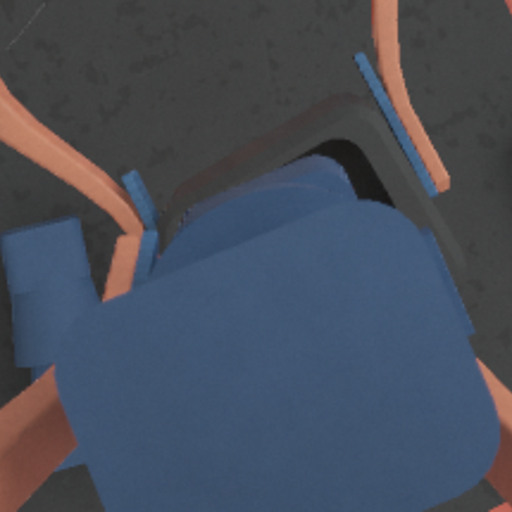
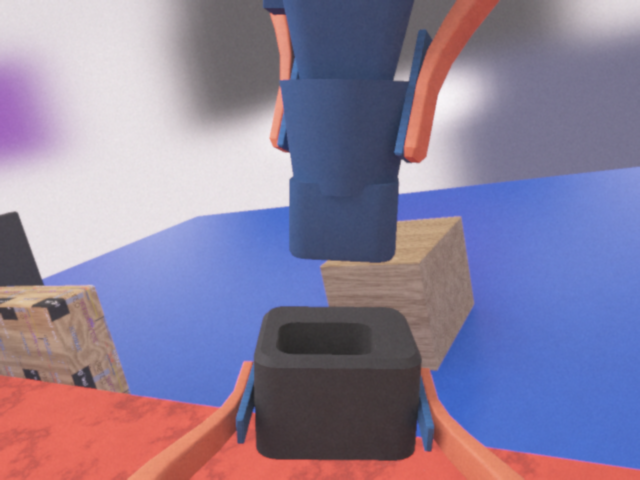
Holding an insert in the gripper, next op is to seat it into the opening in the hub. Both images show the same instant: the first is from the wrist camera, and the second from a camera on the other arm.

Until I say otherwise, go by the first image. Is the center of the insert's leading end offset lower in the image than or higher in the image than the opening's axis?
higher

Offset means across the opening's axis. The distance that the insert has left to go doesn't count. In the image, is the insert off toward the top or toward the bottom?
Top

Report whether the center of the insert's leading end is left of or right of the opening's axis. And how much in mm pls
6 mm left

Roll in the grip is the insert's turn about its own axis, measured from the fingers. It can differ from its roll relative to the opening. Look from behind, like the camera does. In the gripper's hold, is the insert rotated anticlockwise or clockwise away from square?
It's rotated anticlockwise by 24 degrees.

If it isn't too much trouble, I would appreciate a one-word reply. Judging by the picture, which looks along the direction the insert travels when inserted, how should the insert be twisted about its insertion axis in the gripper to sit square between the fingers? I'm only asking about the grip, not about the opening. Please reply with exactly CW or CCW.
CW

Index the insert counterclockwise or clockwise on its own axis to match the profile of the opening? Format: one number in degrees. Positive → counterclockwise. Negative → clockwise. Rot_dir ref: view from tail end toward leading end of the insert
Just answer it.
7
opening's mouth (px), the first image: (310, 218)
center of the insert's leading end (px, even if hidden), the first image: (277, 239)
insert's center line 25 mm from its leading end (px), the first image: (276, 273)
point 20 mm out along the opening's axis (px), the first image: (312, 239)
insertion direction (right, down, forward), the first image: [0.04, 0.05, 1.00]
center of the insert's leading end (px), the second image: (343, 250)
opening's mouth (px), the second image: (325, 337)
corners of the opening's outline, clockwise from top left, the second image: (279, 322), (370, 323), (378, 355), (274, 354)
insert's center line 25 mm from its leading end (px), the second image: (345, 160)
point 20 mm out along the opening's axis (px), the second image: (326, 275)
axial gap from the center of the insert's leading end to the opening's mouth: 29 mm
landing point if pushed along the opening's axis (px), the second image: (340, 344)
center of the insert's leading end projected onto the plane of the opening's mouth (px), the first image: (277, 209)

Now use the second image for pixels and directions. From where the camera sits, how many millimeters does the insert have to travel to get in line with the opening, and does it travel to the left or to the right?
5 mm, to the left

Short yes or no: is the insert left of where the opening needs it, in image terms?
No
